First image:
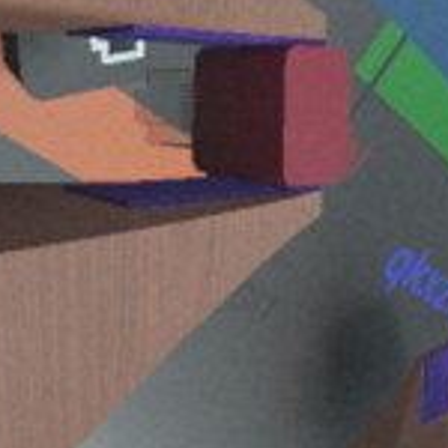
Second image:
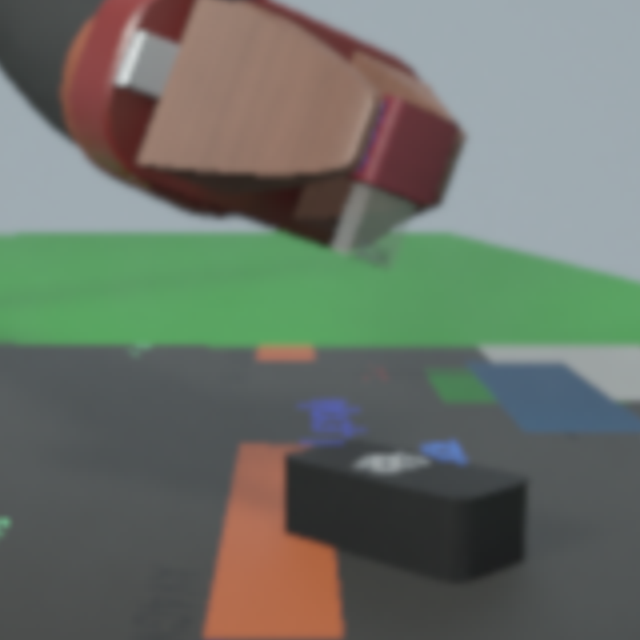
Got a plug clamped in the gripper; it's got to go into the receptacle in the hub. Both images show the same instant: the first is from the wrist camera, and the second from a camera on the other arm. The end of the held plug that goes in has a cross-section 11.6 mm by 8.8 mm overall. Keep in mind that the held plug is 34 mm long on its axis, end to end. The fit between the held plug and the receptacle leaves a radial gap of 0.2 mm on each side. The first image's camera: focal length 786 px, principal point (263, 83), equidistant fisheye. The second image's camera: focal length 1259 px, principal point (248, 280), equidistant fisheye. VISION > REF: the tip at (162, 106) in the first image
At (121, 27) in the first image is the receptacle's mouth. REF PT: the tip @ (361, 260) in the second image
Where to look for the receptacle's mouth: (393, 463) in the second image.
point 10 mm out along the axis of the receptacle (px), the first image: (140, 40)
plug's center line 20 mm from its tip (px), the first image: (246, 111)
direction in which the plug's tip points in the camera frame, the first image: [-0.68, -0.01, 0.73]
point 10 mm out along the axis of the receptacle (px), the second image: (394, 416)
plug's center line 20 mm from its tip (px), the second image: (394, 170)
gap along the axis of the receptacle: 41.4 mm
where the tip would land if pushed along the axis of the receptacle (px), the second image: (358, 455)
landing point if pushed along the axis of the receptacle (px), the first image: (77, 35)

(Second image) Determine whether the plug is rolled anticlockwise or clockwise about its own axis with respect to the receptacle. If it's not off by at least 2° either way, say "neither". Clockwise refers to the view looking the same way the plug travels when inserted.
clockwise

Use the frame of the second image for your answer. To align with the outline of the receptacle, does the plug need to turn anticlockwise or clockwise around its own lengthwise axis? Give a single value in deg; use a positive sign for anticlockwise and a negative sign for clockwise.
+14.5

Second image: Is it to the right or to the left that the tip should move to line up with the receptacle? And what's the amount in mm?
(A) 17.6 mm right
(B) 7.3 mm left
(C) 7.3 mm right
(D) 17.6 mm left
C

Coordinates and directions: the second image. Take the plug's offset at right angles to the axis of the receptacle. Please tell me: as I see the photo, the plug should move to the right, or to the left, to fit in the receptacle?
To the right

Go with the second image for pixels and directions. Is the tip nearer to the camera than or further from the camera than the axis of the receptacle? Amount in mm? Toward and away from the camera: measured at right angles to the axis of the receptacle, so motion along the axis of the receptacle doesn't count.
6.7 mm further

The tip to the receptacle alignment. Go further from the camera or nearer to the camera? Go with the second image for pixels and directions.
nearer

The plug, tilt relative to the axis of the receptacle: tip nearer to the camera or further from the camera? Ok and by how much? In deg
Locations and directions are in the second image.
3.0° nearer

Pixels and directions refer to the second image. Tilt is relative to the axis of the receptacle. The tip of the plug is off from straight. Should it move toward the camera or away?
away

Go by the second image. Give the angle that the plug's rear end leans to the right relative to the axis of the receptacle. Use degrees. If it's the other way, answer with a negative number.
+19.9

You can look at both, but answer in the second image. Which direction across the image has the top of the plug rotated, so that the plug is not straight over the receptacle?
Right
